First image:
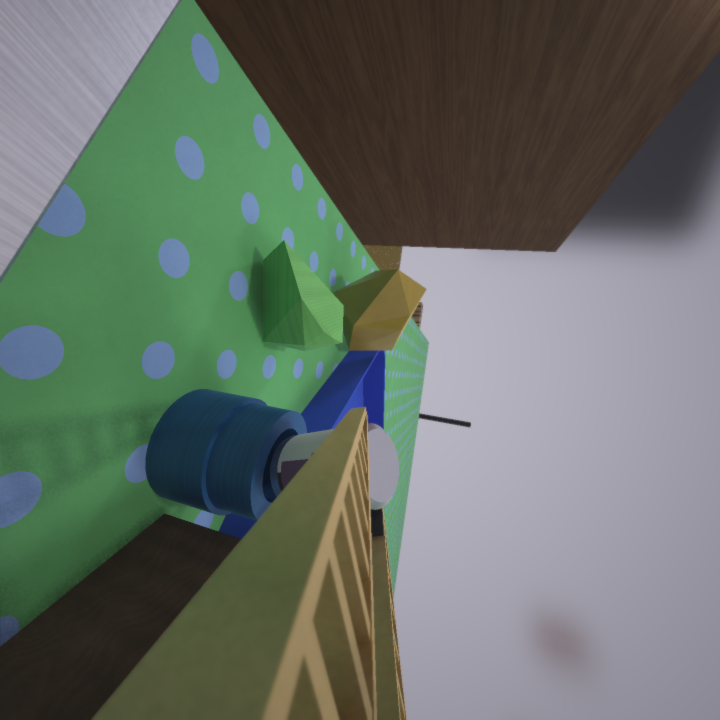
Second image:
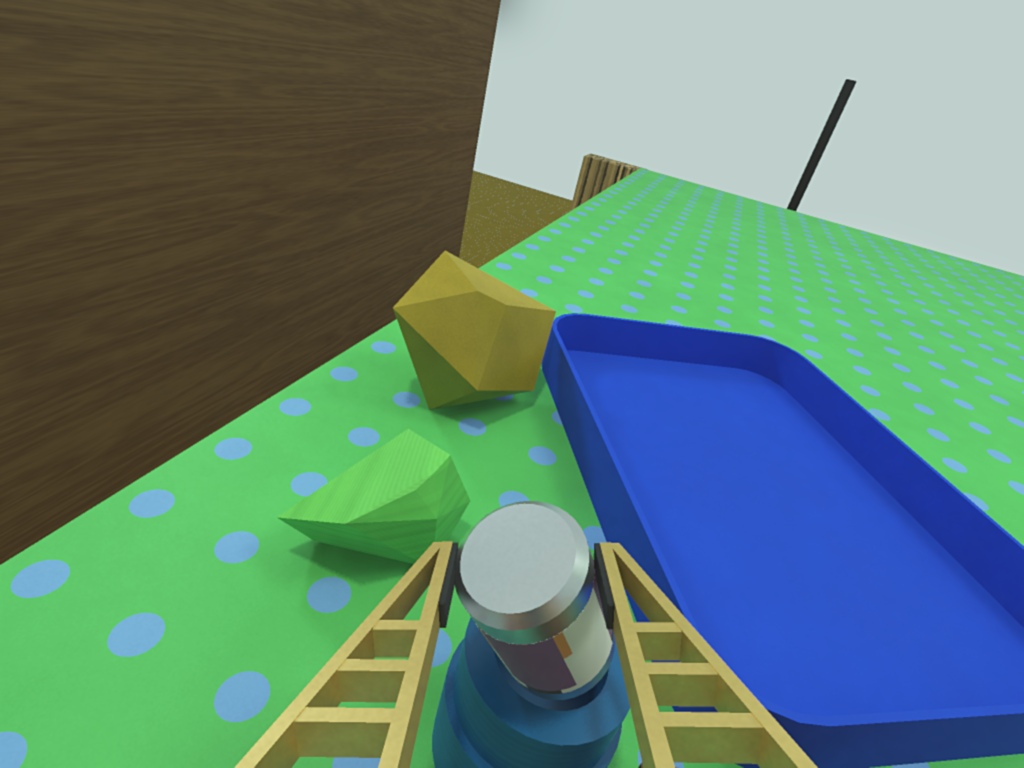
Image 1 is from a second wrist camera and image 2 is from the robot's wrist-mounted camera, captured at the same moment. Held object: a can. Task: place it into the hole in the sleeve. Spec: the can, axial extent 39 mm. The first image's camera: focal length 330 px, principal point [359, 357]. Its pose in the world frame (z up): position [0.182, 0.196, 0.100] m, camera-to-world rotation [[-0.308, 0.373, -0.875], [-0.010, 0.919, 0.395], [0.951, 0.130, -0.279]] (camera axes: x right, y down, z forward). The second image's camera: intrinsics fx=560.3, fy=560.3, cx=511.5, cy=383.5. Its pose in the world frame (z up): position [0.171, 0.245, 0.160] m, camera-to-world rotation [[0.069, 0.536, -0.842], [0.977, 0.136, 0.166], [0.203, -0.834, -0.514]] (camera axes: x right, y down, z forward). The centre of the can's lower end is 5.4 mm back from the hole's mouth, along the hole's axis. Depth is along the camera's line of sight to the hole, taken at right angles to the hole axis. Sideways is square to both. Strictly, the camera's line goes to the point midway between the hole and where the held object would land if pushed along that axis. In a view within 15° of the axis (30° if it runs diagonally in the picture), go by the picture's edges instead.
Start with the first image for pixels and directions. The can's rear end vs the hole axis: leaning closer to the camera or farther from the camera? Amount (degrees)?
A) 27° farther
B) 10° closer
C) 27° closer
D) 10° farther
C

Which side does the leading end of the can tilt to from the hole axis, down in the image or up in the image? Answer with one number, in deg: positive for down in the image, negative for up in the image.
+12

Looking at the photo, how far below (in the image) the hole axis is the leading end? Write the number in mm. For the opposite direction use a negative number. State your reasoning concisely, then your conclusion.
Leading end at [294, 470], hole at [283, 464]
Gap along the axis ≈ 5.4 mm
Pushed straight in, it lands at [281, 467]
Its miss has a component of 3.1 px down in the image
Scale that way ≈ 2.79 px/mm
Offset = 3.1 / 2.79 = 1.1 mm
So: +1.1
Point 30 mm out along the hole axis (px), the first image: [357, 482]
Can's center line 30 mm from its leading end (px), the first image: [356, 465]
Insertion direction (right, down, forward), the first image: [-0.95, -0.13, 0.28]
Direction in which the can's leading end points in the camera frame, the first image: [-0.79, 0.24, 0.57]
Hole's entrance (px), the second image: [551, 650]
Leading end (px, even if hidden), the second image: [560, 641]
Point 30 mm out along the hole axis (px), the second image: [586, 565]
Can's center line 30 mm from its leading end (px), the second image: [529, 579]
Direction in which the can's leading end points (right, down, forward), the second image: [0.26, 0.70, 0.66]
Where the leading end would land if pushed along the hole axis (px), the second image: [554, 655]
